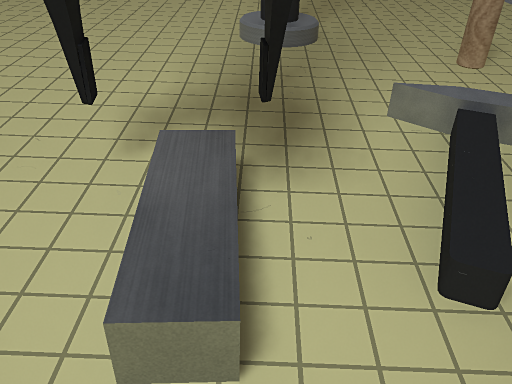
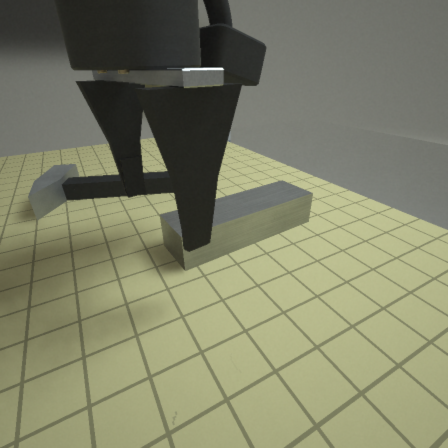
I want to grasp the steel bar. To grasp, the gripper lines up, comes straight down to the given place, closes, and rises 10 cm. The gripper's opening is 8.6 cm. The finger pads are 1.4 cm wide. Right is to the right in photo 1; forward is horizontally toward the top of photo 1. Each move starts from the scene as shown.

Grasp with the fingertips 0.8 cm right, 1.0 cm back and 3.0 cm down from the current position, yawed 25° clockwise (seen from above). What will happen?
It slips out of the fingers as they lift.

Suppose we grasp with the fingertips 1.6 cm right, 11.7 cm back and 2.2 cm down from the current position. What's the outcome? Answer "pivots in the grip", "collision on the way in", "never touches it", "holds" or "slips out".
pivots in the grip

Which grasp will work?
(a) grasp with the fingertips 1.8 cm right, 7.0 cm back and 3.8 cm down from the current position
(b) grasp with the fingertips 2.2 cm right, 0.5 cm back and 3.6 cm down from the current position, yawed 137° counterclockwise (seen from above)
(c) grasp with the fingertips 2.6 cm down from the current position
(a)

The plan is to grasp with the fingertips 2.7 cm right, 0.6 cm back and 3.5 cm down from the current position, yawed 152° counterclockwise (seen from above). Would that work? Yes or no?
No

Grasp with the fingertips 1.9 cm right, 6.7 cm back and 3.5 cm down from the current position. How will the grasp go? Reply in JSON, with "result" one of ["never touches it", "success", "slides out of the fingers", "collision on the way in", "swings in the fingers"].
{"result": "success"}

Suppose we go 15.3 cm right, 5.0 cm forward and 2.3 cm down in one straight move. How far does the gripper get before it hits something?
About 14.2 cm
